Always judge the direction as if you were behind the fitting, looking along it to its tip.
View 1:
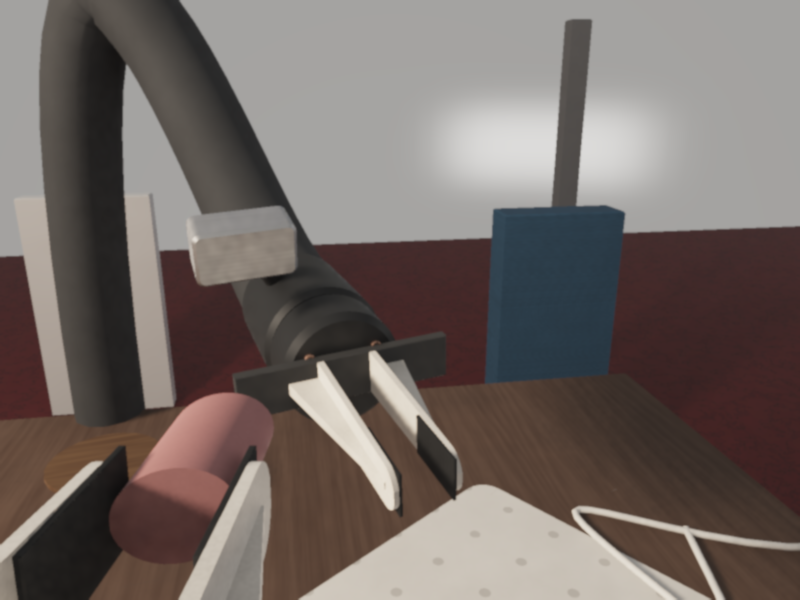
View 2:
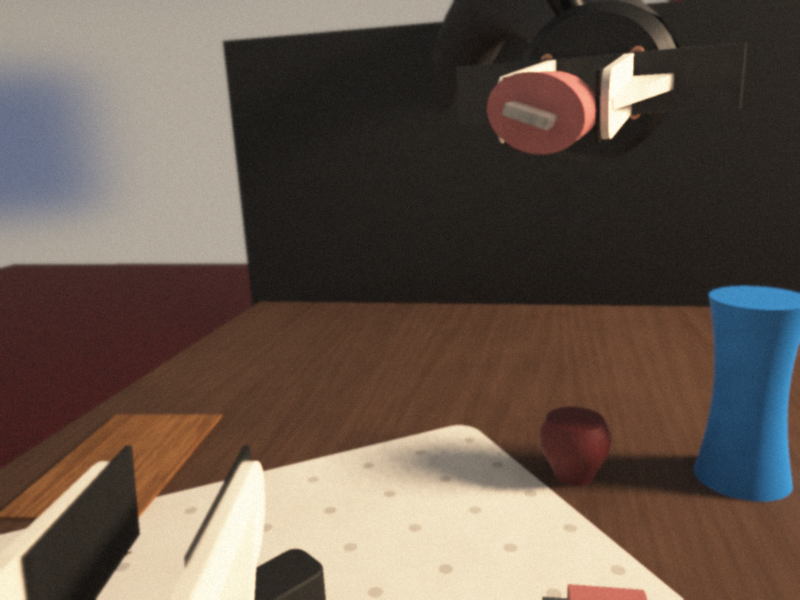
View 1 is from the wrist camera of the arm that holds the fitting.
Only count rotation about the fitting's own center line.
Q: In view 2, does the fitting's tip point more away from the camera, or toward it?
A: toward
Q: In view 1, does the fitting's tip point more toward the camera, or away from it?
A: away
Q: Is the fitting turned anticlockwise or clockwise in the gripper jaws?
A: anticlockwise
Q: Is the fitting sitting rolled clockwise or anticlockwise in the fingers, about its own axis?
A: anticlockwise
